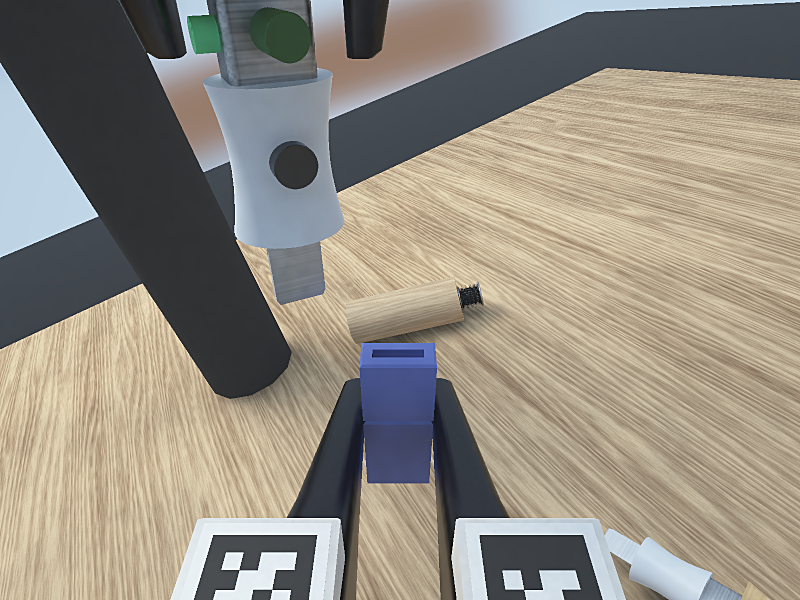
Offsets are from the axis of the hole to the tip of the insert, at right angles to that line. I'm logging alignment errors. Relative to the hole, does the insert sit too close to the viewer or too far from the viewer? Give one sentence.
It sits too far from the viewer.

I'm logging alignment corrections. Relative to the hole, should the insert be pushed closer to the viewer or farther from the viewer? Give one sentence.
It should be pushed closer to the viewer.

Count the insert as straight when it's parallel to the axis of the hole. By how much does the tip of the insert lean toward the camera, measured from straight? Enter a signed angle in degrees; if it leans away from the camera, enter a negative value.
6°

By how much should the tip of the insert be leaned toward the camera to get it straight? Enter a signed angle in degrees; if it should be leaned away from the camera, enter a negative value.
-6°

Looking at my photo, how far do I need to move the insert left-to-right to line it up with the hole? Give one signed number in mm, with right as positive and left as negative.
+15.3 mm

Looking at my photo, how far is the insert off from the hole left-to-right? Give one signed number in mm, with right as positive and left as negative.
-15.3 mm

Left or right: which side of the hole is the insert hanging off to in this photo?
left

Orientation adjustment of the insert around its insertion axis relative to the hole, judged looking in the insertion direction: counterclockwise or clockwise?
clockwise

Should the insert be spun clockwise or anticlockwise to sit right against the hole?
clockwise
